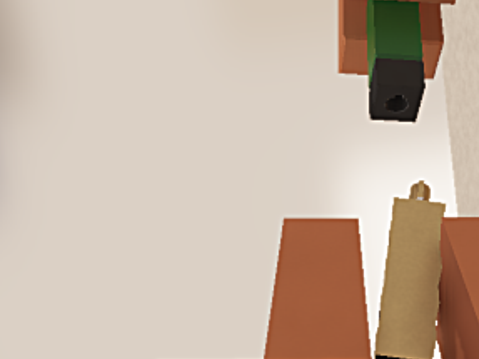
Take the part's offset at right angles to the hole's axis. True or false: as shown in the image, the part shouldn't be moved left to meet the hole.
False
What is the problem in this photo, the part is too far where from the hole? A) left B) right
B
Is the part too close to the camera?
No.
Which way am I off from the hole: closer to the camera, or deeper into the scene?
Deeper into the scene.
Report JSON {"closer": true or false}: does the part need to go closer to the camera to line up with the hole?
{"closer": true}
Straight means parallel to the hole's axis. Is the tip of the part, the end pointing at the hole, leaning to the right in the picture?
Yes
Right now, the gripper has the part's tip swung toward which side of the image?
Right
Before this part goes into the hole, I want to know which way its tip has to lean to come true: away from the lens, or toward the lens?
Toward the lens
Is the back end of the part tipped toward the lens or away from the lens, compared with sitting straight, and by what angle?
Toward the lens, 6°
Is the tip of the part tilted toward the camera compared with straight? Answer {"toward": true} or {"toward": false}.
{"toward": false}
